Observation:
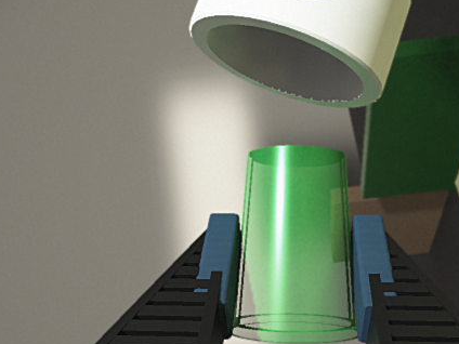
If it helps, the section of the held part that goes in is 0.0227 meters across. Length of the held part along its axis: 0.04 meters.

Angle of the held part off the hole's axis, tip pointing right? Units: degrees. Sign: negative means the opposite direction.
-17.7

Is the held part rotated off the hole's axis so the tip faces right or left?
left

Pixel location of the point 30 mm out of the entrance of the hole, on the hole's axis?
(226, 231)

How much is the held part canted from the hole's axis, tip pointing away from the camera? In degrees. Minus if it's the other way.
+1.9

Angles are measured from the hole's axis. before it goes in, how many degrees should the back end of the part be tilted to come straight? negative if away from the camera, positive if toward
-1.9°

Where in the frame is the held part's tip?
(296, 155)

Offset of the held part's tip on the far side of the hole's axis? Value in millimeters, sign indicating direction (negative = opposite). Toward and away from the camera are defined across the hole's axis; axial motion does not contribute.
+31

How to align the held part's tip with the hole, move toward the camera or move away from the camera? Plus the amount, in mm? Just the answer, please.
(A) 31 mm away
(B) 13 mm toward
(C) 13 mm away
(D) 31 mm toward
D

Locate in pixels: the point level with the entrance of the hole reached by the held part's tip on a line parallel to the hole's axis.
(307, 121)

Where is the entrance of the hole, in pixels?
(284, 67)

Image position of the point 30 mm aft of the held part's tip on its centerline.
(295, 287)

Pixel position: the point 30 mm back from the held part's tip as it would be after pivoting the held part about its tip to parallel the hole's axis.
(254, 279)

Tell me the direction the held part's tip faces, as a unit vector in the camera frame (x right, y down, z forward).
[0.02, -0.99, 0.15]
